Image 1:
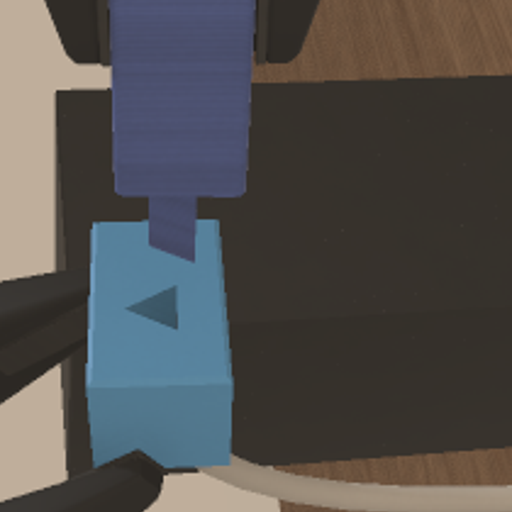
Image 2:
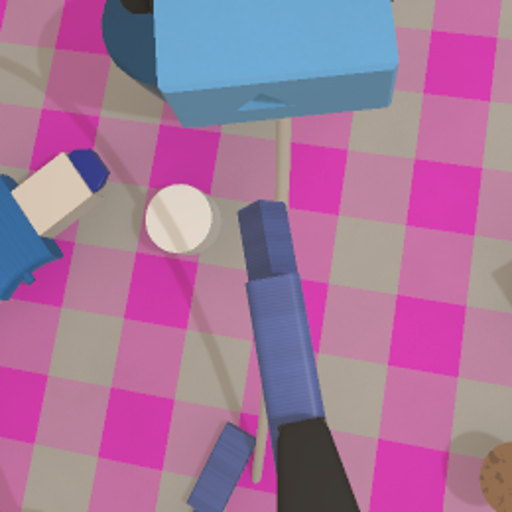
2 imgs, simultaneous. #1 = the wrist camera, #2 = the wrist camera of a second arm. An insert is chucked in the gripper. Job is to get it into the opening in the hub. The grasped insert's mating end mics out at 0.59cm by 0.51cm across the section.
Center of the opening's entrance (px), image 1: [159, 307]
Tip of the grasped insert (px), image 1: [179, 246]
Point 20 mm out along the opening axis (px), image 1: [155, 180]
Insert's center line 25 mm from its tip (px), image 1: [181, 49]
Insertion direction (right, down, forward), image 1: [0.01, 0.76, 0.65]
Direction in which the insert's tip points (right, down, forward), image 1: [-0.01, 0.82, 0.58]
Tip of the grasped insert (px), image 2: [260, 204]
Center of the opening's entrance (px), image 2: [263, 103]
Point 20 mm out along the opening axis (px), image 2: [278, 273]
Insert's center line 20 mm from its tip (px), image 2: [290, 380]
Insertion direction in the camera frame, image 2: [-0.09, -0.95, 0.30]
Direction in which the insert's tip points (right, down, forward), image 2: [-0.17, -0.94, 0.28]
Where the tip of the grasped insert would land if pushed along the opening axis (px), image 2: [252, 110]
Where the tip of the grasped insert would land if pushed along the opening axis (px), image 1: [180, 316]
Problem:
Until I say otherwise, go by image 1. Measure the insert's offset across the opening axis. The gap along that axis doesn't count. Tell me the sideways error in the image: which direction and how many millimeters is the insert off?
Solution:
Right, 2.4 mm
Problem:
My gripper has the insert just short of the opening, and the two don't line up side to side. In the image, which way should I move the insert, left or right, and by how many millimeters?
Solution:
Left, 2.4 mm
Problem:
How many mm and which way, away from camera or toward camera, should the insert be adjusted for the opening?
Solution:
1.5 mm away from the camera.
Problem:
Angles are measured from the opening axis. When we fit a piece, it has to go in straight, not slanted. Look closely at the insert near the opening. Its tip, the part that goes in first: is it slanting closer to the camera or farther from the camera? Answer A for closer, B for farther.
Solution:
A
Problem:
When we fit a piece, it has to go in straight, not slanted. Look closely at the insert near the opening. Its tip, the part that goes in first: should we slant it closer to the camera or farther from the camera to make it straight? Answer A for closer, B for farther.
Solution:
B
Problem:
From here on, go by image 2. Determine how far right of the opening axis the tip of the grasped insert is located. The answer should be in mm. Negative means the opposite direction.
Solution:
-1.4
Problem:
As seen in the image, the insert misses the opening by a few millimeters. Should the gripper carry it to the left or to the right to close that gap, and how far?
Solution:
To the right, 1.4 mm
